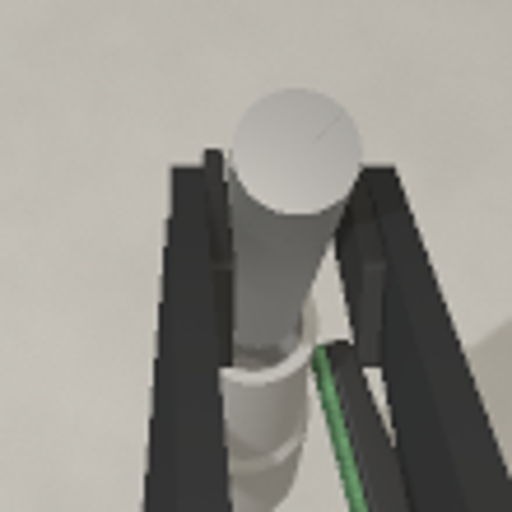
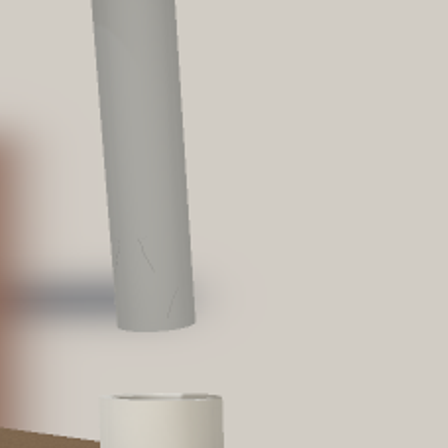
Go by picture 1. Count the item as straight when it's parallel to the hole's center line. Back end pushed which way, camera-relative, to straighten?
Away from the camera.
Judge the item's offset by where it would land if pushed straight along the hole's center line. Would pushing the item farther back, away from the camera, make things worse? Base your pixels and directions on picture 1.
No
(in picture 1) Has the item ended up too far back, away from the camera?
No
